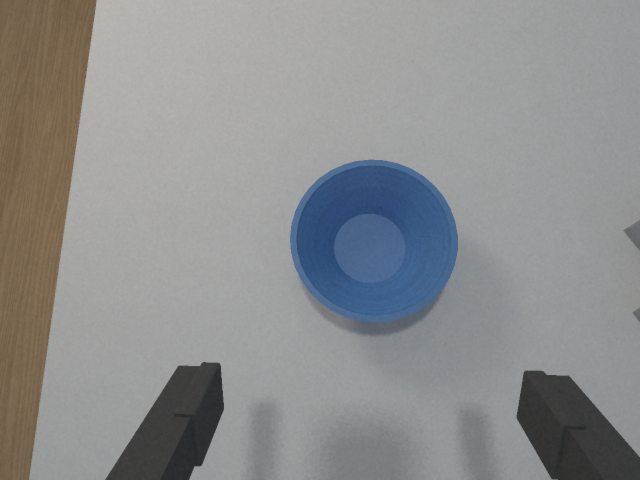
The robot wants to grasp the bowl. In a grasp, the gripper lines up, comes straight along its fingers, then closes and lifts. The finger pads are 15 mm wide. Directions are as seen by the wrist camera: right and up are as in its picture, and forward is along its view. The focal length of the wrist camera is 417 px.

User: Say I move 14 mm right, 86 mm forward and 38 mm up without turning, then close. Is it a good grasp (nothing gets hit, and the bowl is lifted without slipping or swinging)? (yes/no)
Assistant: no
